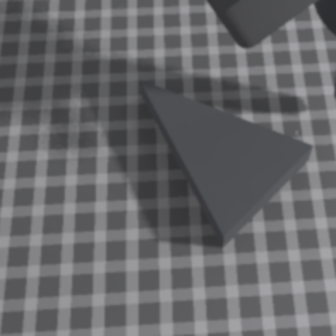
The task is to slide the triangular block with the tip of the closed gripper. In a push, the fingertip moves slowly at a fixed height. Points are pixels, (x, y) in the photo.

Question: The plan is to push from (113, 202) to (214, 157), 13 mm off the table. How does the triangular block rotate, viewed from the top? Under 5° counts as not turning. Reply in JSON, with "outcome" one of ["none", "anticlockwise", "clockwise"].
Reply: {"outcome": "none"}
